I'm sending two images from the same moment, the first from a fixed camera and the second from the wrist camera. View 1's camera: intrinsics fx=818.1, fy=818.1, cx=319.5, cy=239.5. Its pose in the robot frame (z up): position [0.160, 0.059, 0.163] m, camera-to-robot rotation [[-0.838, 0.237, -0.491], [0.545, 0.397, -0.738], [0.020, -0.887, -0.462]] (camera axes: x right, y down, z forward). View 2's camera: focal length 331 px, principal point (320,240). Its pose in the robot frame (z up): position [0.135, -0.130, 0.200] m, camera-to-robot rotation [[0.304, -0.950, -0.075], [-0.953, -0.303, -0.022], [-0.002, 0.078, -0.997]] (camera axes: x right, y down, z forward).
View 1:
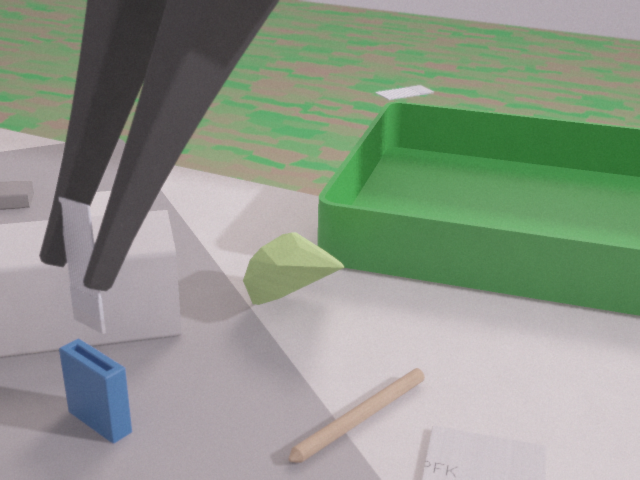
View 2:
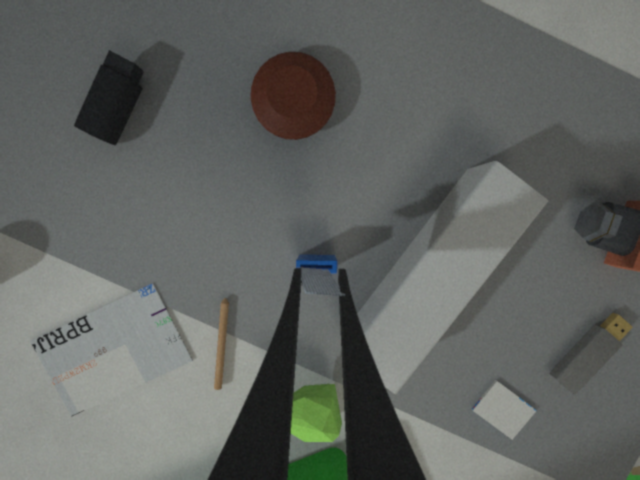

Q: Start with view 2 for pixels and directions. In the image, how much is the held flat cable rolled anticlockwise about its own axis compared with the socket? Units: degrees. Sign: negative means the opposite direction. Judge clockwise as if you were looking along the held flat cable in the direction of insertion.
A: -6
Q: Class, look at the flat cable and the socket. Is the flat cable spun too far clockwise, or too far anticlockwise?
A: clockwise
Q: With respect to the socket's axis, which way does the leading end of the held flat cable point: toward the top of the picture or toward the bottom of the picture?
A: up
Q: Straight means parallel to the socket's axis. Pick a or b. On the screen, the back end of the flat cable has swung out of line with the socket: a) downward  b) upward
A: a
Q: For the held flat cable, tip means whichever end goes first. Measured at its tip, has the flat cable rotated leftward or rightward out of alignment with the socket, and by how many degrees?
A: Leftward, 10°
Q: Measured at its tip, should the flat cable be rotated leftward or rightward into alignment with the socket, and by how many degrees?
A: Rightward, 10°
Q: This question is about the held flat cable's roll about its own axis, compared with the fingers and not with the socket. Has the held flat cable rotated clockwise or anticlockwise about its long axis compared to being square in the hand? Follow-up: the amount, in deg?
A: clockwise, 7 degrees
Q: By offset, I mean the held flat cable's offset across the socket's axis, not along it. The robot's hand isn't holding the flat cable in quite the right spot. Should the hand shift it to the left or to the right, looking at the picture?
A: It should shift it to the right.
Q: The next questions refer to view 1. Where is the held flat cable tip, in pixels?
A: (89,326)
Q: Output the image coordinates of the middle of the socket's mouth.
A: (91,357)
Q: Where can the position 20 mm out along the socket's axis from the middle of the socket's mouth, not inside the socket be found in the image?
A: (83,297)
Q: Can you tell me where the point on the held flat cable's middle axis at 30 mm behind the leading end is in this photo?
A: (76,221)
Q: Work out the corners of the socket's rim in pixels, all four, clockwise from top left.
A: (70,347), (76,344), (113,367), (107,370)
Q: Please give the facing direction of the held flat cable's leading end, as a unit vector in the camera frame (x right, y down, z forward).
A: [0.04, 0.96, 0.28]
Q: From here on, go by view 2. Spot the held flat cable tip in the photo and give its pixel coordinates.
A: (312,269)
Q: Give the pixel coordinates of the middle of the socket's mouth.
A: (316,266)
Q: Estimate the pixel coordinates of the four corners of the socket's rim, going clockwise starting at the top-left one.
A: (300,264), (332,265), (332,268), (300,268)
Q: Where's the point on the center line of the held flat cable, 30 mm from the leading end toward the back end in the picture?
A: (323,289)
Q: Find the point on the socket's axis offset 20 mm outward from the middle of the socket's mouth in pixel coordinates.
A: (316,273)
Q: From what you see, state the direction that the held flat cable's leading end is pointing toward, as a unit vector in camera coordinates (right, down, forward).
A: [-0.17, -0.19, 0.97]
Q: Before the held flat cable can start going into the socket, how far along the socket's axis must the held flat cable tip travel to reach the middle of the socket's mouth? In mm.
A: 11.7 mm
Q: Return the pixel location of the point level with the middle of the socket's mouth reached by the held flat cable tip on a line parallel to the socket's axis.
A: (313,265)
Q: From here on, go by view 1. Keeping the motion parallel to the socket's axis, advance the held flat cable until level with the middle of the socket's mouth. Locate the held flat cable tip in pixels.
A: (94,360)
